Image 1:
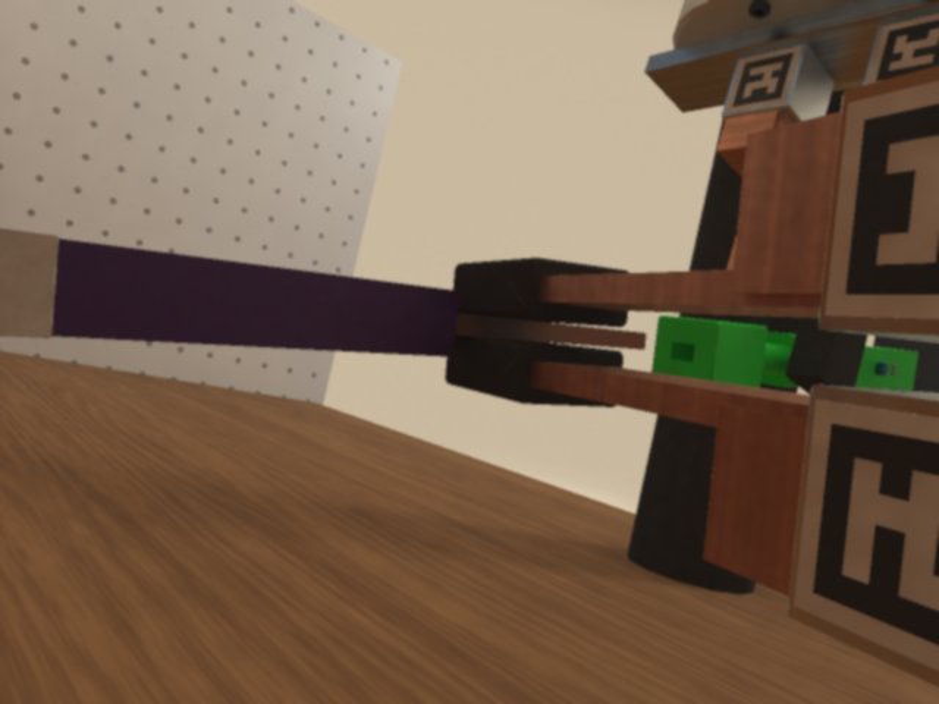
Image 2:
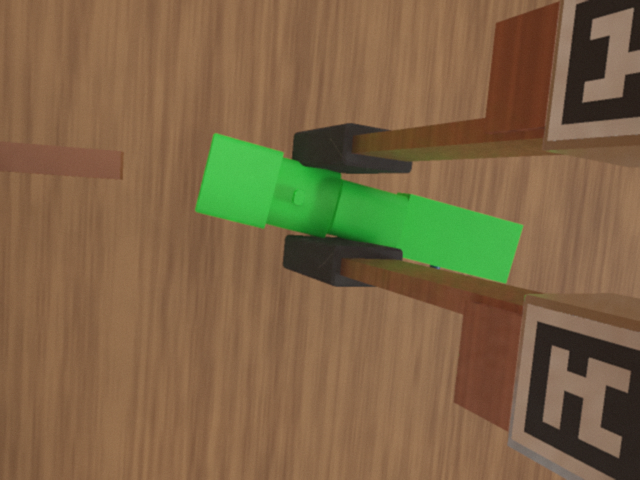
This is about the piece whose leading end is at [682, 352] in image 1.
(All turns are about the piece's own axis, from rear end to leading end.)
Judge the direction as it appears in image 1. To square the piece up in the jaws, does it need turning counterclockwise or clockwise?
Counterclockwise
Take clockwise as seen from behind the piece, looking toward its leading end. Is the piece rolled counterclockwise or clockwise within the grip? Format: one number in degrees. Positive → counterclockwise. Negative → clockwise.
2
